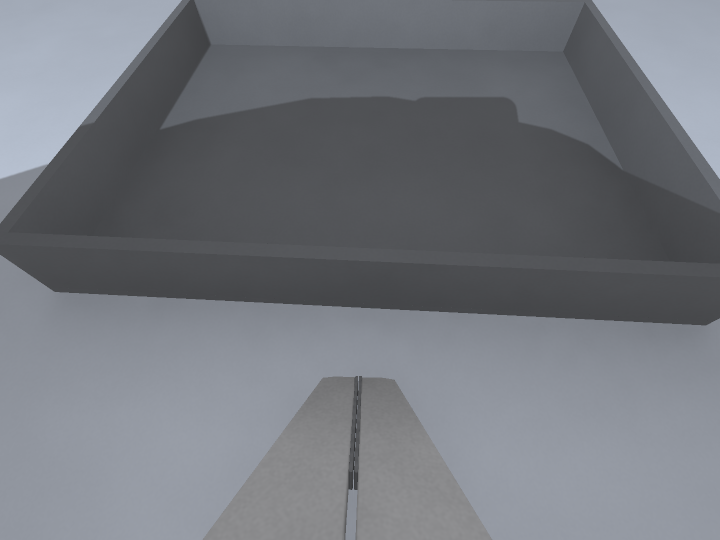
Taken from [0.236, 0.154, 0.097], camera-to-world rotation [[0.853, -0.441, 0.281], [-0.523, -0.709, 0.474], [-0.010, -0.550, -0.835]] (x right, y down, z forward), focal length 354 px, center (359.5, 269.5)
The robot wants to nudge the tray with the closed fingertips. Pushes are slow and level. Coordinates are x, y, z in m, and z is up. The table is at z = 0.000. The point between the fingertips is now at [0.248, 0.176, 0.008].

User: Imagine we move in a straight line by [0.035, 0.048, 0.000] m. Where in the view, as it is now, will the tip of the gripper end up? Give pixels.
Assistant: [373, 207]

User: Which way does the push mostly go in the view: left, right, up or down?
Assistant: up

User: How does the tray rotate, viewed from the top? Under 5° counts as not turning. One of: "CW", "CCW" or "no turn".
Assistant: no turn
